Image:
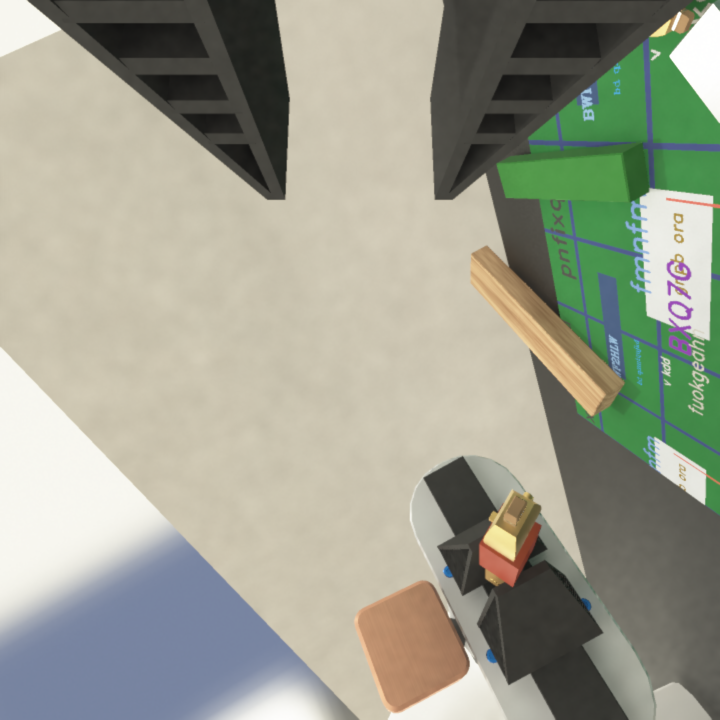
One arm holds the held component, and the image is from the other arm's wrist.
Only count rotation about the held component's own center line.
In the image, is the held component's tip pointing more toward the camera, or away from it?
Toward

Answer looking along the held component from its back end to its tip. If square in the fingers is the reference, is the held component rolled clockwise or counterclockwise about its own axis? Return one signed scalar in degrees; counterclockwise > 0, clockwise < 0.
-29
